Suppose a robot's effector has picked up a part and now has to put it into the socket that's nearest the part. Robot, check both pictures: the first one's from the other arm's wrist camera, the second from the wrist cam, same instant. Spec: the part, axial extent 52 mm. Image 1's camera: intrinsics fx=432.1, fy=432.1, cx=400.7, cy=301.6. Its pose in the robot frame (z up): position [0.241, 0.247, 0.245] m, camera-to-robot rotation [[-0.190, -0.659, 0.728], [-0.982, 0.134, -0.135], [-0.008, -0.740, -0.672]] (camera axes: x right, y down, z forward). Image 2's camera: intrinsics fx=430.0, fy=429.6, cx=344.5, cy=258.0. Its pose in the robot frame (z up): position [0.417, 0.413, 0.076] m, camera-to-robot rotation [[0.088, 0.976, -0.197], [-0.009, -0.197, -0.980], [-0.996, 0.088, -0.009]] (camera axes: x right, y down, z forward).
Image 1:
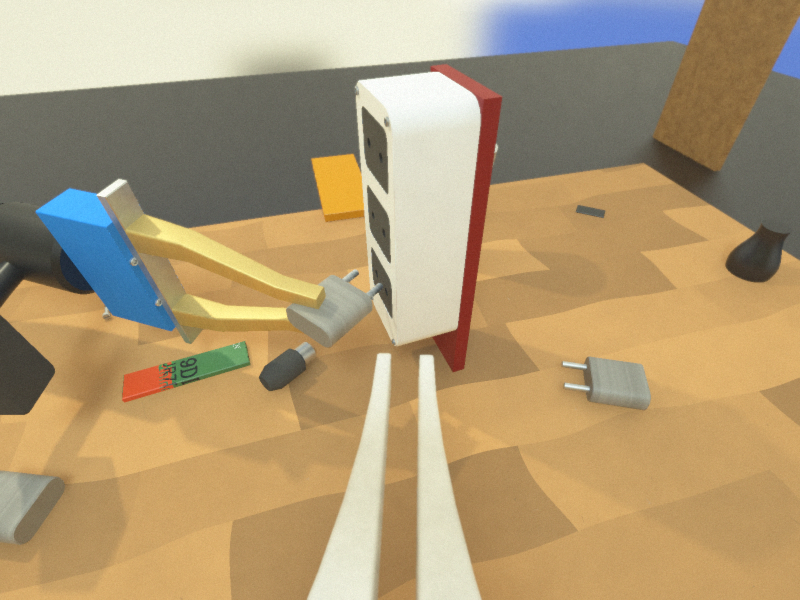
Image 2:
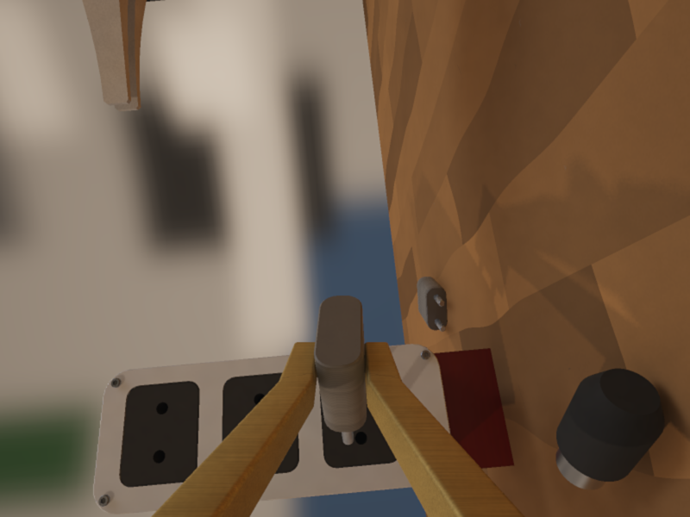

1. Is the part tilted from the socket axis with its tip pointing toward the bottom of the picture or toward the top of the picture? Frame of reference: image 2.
Down

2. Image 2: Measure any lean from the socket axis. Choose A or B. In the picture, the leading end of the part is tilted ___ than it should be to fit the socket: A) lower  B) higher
A

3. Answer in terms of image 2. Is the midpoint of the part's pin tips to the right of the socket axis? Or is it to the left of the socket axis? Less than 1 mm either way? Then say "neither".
Left

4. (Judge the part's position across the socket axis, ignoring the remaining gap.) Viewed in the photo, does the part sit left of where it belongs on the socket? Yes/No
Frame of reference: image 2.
Yes

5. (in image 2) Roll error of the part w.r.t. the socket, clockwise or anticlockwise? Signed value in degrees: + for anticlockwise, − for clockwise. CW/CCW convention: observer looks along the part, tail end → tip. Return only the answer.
-5

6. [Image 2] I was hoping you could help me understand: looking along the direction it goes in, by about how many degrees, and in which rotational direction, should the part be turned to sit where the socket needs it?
5° counterclockwise

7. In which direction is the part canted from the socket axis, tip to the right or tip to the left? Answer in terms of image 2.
Right

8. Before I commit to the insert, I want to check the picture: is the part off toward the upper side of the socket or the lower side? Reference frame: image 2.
It's off toward the lower side in the picture.

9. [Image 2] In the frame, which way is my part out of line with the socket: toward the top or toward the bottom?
bottom
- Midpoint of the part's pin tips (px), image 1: [368, 278]
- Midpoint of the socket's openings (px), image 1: [381, 282]
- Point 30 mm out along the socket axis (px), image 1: [334, 294]
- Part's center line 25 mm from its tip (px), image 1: [341, 300]
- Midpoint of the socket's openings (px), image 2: [358, 413]
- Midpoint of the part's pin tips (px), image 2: [348, 418]
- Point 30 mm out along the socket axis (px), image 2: [359, 412]
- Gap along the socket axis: 7.5 mm
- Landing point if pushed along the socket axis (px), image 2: [349, 418]
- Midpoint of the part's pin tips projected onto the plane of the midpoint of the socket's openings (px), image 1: [380, 275]
